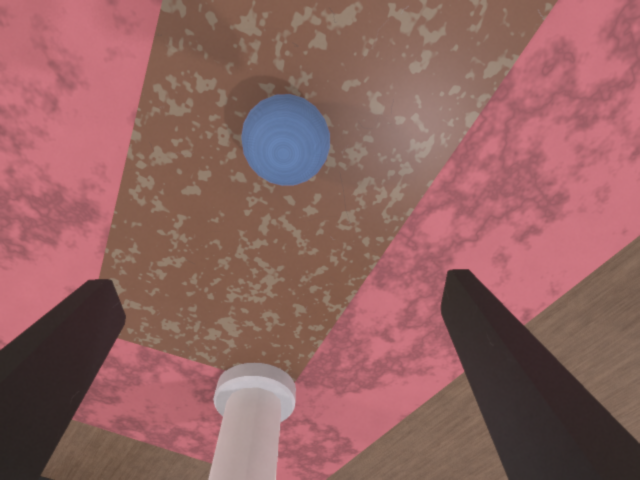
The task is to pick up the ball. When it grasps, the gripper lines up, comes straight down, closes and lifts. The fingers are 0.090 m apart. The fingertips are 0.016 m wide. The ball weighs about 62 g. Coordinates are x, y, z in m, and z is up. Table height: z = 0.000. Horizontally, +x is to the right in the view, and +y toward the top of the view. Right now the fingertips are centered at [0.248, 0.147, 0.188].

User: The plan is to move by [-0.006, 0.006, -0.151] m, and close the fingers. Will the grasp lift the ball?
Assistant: Yes.

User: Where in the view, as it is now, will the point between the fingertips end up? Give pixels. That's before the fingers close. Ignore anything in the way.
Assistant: [288, 138]

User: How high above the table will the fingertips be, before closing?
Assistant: 0.037 m
